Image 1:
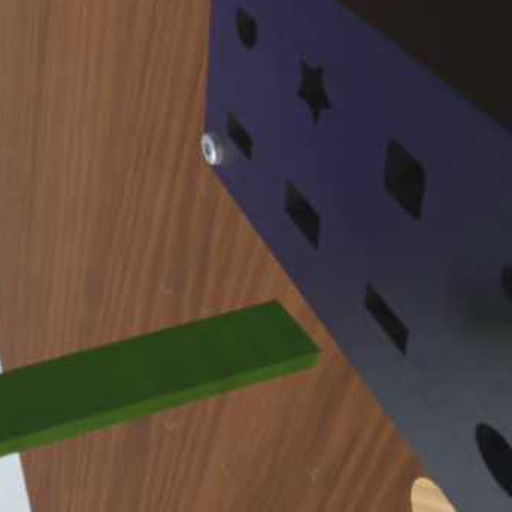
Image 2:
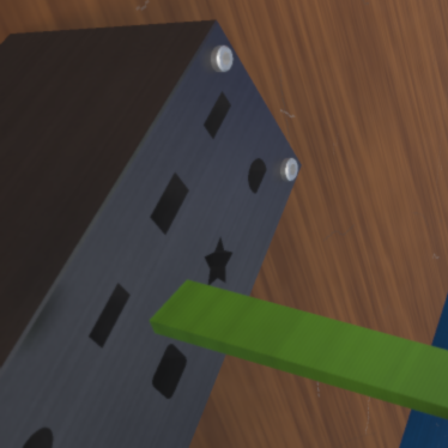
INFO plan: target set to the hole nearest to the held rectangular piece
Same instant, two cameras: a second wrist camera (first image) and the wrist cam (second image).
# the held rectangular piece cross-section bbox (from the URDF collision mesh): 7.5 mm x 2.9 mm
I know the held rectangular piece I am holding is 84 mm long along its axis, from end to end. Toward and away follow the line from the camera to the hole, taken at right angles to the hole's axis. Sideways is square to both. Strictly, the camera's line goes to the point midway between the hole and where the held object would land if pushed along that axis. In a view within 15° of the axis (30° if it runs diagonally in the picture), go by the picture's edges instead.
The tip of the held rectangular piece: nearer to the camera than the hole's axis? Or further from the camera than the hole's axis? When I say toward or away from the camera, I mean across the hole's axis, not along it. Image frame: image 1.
Further
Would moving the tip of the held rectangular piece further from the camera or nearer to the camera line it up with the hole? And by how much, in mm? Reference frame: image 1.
Nearer, 1.2 mm
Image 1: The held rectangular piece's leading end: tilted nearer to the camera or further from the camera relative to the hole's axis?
Further
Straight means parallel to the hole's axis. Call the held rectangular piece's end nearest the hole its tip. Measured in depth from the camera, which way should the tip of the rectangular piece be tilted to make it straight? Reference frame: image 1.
Toward the camera
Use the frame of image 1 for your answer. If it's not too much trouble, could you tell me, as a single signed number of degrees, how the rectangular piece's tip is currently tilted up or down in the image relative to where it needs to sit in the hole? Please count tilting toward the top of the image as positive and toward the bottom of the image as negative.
+8°
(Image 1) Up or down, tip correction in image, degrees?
Down 8°
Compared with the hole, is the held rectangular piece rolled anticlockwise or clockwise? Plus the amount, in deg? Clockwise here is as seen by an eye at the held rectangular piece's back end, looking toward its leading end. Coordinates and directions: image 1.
Clockwise, 11 degrees
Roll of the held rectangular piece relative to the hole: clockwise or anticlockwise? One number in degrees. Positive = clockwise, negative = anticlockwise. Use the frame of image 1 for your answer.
11
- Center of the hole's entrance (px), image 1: (385, 317)
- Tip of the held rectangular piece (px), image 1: (295, 332)
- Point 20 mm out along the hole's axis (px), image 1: (216, 331)
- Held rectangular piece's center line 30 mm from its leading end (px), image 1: (71, 394)
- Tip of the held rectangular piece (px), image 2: (171, 305)
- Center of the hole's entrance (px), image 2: (110, 314)
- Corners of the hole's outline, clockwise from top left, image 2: (117, 282), (130, 295), (102, 348), (88, 336)
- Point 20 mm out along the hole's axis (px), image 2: (235, 310)
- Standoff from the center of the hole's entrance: 10.4 mm
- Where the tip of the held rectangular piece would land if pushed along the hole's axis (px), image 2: (106, 308)
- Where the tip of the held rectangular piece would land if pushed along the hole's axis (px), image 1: (382, 324)
